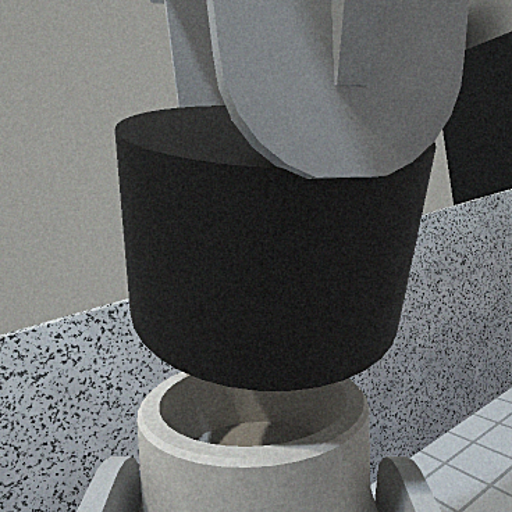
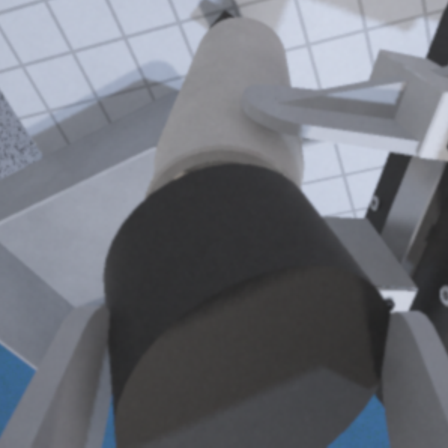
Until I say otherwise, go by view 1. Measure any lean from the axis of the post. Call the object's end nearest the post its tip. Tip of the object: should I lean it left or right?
Right.
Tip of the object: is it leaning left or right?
Left.
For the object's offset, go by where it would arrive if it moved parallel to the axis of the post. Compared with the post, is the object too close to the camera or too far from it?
Too far
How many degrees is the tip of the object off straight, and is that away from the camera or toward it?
19.3°, away from the camera
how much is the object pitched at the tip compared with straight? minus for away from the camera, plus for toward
-19.3°
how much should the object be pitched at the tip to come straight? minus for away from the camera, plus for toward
+19.3°
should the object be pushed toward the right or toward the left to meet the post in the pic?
toward the left
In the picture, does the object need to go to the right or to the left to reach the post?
It needs to go to the left.
